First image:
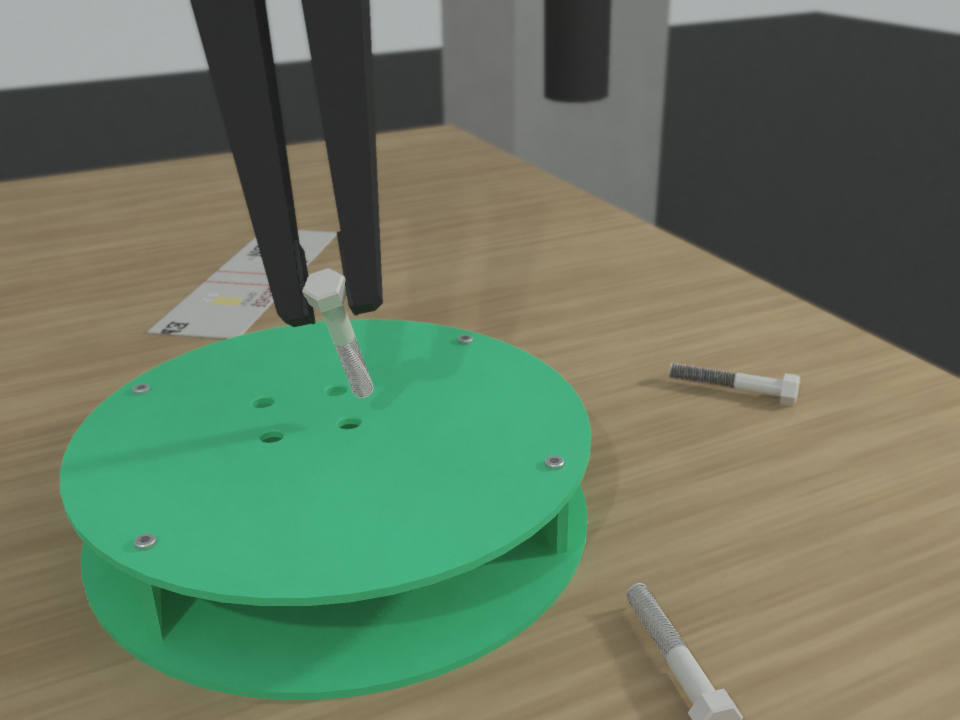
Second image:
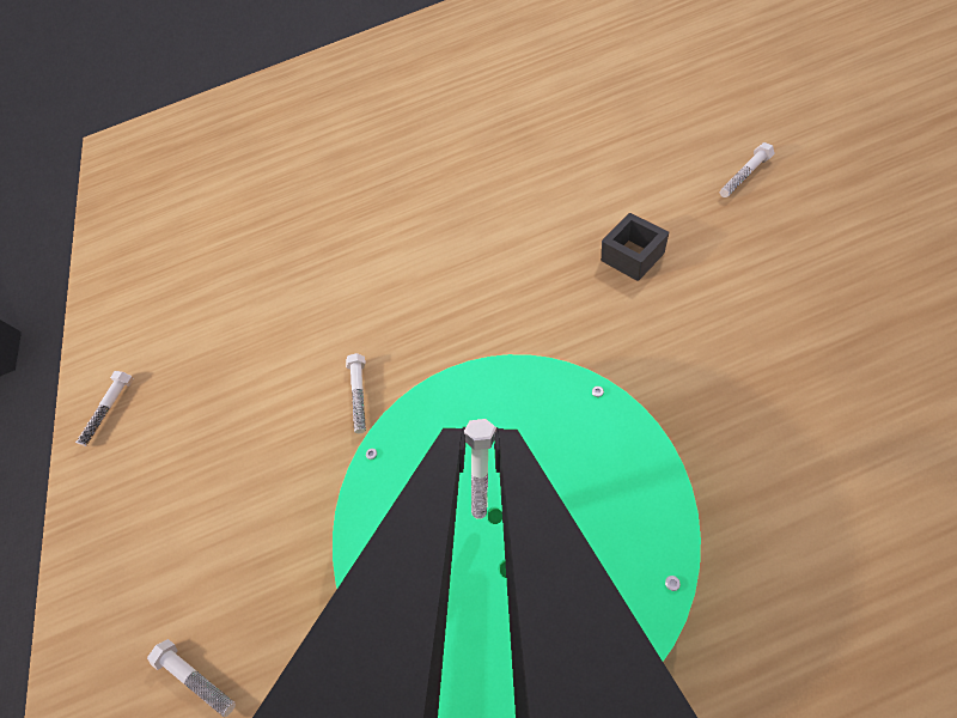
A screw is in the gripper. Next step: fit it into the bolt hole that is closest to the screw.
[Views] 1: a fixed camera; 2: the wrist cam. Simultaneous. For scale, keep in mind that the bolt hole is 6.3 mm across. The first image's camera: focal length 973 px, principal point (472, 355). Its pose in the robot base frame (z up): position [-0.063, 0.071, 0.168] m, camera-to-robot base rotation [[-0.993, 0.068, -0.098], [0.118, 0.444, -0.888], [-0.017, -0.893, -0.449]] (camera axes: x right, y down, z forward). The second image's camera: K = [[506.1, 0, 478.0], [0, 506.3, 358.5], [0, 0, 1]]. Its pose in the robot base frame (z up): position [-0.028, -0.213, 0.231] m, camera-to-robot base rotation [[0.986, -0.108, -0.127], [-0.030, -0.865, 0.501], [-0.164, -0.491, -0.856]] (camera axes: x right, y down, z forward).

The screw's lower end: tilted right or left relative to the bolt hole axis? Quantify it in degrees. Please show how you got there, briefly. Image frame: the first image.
Lower end at (363, 389)
30 mm back along its center line: (336, 319)
If it were straight, that would be at (355, 289)
The difference has a component of 21.1 px left
At about 3.91 px/mm, that's 21.1 / 3.91 = 5.4 mm
Its back end leans asin(5.4 / 30) = 10° that way, so its lower end points right
Answer: right, 10°
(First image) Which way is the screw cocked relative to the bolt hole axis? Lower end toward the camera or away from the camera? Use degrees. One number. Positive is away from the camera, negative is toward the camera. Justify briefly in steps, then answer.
If it were straight, the screw would be seen about 62° from end-on
It's seen about 39° from end-on
Its back end leans 62 - 39 = 23° toward the camera, so its lower end points away from the camera
Answer: +23
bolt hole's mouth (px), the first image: (348, 422)
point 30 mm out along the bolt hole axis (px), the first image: (340, 325)
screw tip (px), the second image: (479, 512)
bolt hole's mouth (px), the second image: (495, 515)
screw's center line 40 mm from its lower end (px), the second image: (480, 437)
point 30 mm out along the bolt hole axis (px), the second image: (483, 495)
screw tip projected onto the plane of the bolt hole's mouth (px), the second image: (483, 518)
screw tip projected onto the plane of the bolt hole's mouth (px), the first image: (365, 420)
